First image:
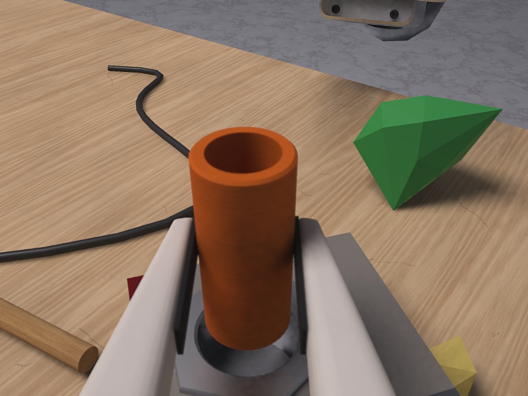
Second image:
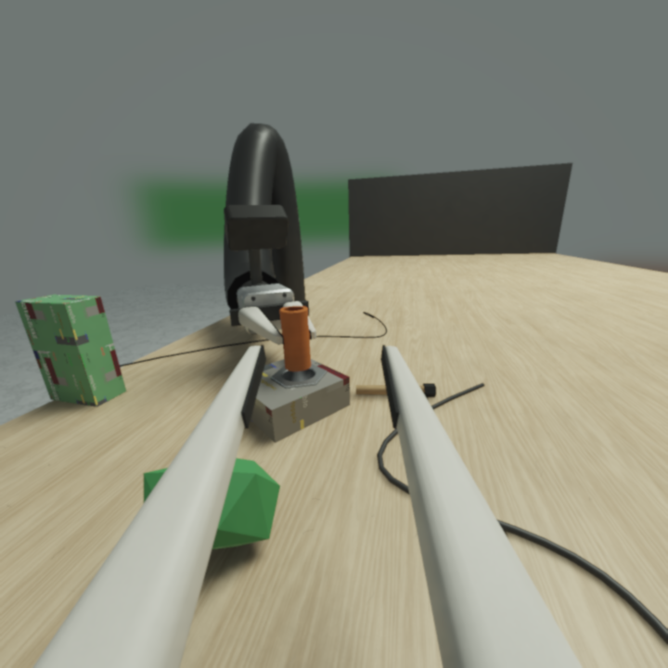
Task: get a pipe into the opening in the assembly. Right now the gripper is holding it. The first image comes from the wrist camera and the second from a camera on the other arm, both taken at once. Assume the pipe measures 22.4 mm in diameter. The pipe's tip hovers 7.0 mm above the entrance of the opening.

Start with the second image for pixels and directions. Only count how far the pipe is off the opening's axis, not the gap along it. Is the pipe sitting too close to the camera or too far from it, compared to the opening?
Too far
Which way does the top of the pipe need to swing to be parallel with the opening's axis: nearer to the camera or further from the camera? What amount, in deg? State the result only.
0 degrees
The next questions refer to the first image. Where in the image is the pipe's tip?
(247, 314)
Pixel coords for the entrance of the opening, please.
(248, 329)
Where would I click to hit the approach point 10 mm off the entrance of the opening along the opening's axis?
(247, 304)
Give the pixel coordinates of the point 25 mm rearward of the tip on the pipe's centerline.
(245, 243)
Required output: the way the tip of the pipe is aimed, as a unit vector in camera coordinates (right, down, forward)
[0.00, 0.80, 0.60]
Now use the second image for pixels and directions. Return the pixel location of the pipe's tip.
(298, 365)
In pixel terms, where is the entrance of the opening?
(298, 373)
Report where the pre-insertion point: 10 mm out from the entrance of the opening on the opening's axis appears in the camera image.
(298, 363)
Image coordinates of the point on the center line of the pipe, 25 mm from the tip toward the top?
(296, 338)
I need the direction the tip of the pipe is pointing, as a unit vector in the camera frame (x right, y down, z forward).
[0.04, 0.95, 0.31]
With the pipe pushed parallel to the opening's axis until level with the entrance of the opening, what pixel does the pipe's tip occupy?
(298, 373)
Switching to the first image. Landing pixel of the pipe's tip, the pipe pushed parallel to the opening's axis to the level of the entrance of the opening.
(248, 332)
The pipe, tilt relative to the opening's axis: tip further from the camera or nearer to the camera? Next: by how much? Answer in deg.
0 degrees
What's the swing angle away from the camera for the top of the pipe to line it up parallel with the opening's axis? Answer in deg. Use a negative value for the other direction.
0
